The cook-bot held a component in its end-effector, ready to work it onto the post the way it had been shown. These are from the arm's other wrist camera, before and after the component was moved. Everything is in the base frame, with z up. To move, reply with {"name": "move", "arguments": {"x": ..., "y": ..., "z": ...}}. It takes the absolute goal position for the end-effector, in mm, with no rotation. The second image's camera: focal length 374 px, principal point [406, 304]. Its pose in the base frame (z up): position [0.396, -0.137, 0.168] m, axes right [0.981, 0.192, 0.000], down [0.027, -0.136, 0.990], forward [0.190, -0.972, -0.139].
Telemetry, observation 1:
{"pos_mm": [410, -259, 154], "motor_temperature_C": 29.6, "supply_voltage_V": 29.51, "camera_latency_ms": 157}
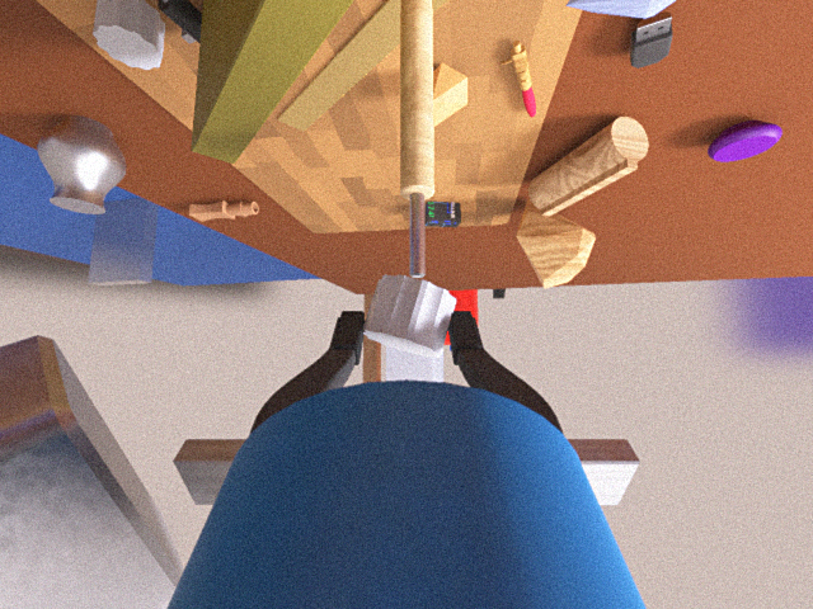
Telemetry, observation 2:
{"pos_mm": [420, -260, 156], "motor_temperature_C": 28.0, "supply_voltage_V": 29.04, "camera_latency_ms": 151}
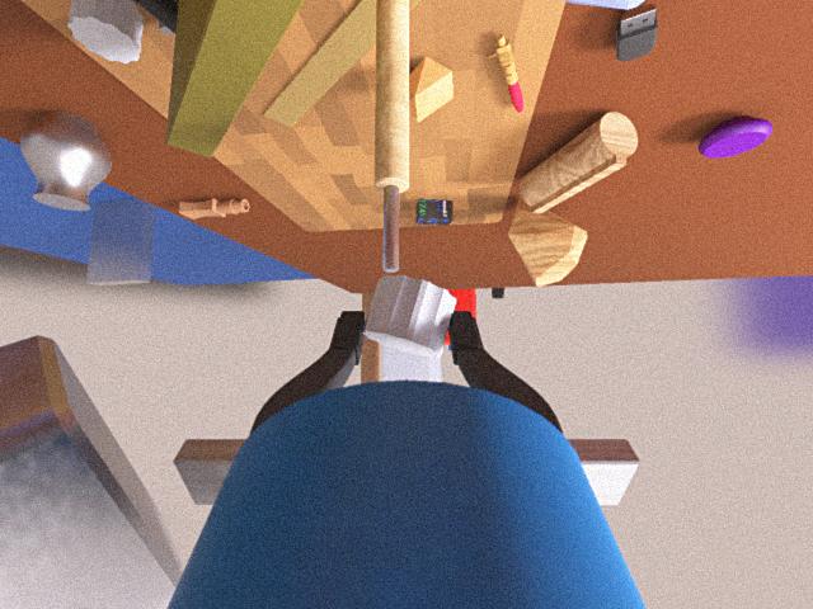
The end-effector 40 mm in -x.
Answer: {"name": "move", "arguments": {"x": 380, "y": -260, "z": 156}}
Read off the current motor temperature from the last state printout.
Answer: 28.0 C
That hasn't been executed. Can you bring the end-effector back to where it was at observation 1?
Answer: {"name": "move", "arguments": {"x": 410, "y": -259, "z": 154}}
